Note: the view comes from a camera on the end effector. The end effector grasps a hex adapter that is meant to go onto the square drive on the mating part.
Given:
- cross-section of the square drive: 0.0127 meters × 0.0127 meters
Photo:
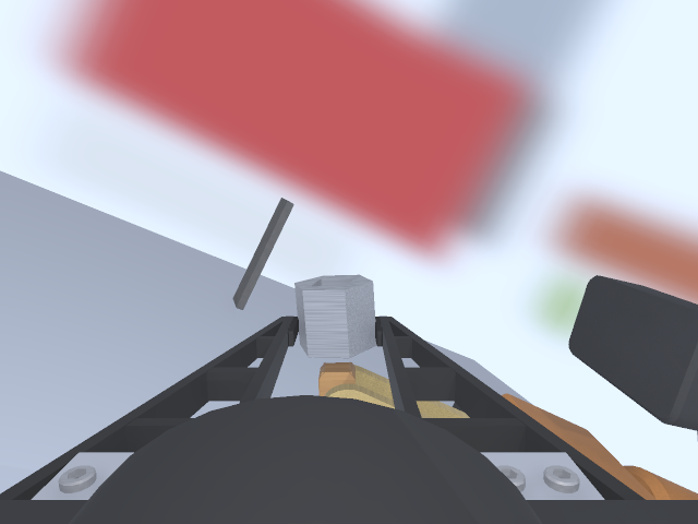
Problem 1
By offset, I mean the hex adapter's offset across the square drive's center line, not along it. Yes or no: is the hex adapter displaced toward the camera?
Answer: No
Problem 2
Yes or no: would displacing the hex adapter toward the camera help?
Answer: Yes
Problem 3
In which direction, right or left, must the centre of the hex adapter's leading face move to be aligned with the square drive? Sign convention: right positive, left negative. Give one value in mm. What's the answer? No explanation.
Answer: 0
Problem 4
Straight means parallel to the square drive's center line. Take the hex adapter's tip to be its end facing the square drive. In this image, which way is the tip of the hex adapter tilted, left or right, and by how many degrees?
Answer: Right, 3 degrees
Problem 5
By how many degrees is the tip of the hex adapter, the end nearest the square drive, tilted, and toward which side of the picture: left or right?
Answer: 3° to the right
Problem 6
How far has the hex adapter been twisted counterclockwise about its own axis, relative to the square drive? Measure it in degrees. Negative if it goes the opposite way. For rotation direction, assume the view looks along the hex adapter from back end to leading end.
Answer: -12
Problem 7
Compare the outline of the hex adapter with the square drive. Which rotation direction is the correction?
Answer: Counterclockwise
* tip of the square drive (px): (337, 367)
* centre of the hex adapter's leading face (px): (337, 345)
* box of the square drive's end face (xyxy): [321, 361, 352, 373]
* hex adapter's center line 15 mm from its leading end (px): (334, 306)
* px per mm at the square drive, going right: 2.8
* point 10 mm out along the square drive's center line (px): (336, 339)
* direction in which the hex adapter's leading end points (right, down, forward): [0.07, 0.98, 0.16]
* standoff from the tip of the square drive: 5 mm
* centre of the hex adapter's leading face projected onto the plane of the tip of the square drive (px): (338, 358)
